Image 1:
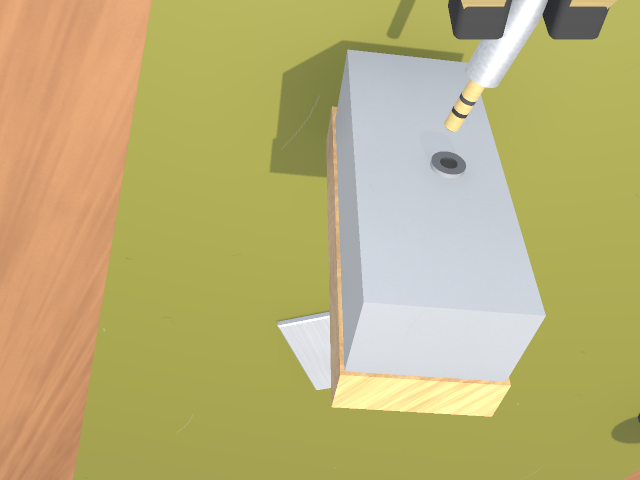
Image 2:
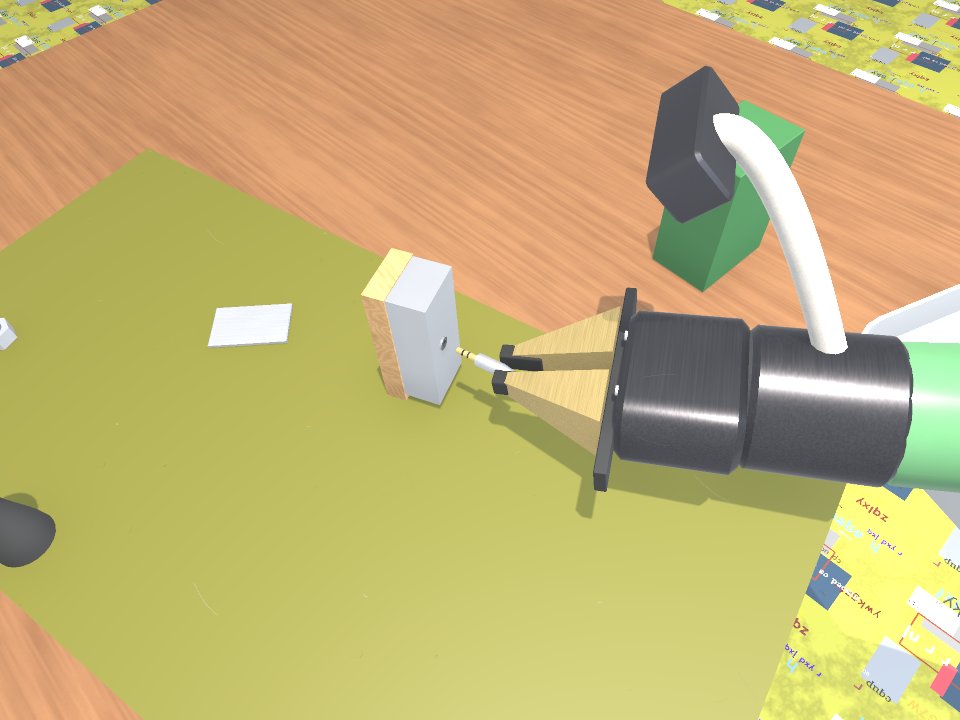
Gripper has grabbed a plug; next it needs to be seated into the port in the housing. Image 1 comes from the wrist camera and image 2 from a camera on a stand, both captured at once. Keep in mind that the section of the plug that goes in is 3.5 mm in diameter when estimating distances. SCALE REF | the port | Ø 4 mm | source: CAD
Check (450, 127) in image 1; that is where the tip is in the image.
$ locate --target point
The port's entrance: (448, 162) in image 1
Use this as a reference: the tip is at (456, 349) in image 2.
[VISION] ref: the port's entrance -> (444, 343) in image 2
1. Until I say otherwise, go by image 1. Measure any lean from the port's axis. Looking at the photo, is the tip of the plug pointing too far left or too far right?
It's pointing too far left.

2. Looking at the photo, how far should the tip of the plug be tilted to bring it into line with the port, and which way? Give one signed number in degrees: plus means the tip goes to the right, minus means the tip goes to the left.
11°

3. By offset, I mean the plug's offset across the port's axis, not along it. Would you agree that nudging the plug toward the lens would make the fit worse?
No

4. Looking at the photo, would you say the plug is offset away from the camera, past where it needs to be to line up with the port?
Yes

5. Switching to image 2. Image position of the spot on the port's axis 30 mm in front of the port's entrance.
(495, 358)

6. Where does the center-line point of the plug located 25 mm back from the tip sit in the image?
(495, 367)

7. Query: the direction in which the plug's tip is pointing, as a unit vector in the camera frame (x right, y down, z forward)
[-0.84, -0.39, 0.39]

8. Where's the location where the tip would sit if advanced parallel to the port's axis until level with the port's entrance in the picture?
(445, 346)

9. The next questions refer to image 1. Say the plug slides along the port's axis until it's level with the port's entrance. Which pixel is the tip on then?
(442, 151)

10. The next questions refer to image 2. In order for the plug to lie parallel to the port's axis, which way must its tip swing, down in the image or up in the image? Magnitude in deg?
down, 7°

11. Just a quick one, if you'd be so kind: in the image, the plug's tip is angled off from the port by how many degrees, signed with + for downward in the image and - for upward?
-7°

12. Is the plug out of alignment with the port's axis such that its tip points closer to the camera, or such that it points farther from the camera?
farther

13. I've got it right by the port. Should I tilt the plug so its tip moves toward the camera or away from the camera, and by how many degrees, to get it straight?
Tip toward the camera, 9°
